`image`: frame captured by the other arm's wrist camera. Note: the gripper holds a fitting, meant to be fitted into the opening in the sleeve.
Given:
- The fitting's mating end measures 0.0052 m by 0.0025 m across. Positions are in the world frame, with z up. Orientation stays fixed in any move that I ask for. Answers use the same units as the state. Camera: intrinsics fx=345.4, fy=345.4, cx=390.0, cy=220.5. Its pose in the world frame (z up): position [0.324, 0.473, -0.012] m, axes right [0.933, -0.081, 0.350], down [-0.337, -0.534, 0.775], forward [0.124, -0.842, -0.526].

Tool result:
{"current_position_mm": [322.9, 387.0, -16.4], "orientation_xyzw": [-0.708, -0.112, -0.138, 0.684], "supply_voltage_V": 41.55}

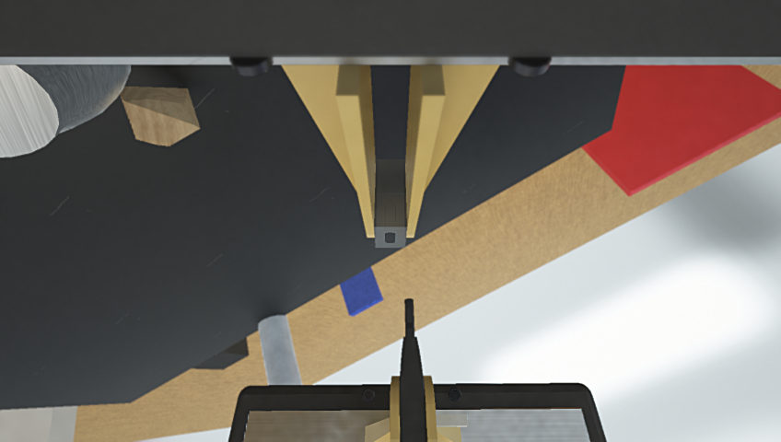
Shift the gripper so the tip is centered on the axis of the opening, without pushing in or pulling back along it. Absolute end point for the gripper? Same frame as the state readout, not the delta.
[318.8, 396.3, -17.9]
